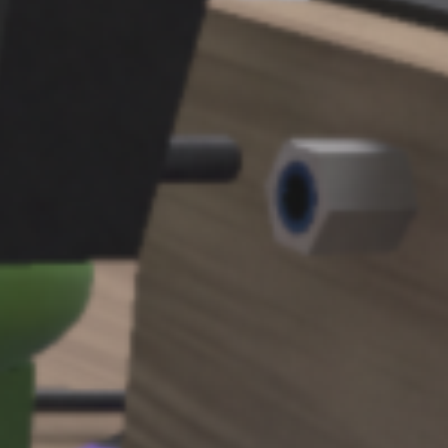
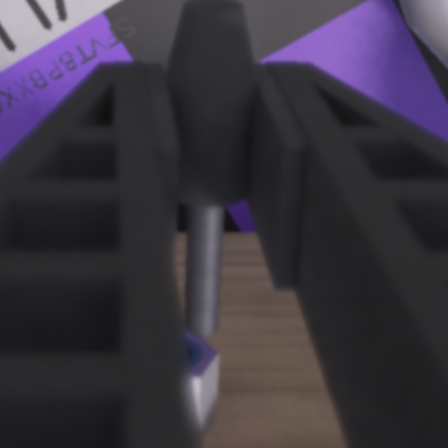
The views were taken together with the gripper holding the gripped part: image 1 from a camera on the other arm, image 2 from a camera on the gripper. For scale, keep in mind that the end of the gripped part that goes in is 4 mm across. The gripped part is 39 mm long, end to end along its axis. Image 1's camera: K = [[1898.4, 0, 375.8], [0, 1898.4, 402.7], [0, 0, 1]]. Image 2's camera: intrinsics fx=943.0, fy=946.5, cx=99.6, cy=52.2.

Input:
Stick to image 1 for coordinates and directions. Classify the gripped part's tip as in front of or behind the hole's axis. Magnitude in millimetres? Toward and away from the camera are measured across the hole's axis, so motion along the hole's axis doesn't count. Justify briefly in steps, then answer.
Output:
Image 1: leading end at (234, 160), hole at (296, 197)
Image 2: leading end at (200, 329), hole at (173, 352)
Let g be the gap along the axis, d the offset away from image 1's camera, and s the offset downward in image 1
s ≈ -3.4 mm
In image 1 it looks 5.4 mm out along the axis: 0.84 g + 0.55 d + 0.01 s = 5.4
In image 2 it looks 3.0 mm across the axis (right is positive): 0.95 d - 0.31 s = 3.0
Solving: g = 5.1 mm, d = 2.0 mm
Answer: 2.0 mm behind
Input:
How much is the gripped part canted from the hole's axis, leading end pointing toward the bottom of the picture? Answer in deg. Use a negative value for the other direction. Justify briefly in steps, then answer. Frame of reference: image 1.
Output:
Leading end at (234, 160)
10 mm back along its center line: (136, 160)
If it were straight, that would be at (136, 160)
The difference has a component of 0.0 px toward the top of the picture
At about 11.65 px/mm, that's 0.0 / 11.65 = 0.0 mm
Its tail end leans asin(0.0 / 10) = 0° that way
Answer: 0
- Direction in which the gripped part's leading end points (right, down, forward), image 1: [0.81, -0.08, 0.58]
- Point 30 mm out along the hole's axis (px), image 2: (180, 119)
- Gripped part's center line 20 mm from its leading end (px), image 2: (207, 171)
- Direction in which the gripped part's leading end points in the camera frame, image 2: [0.00, 0.95, 0.31]
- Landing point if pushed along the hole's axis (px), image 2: (199, 368)
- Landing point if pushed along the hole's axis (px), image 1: (283, 160)
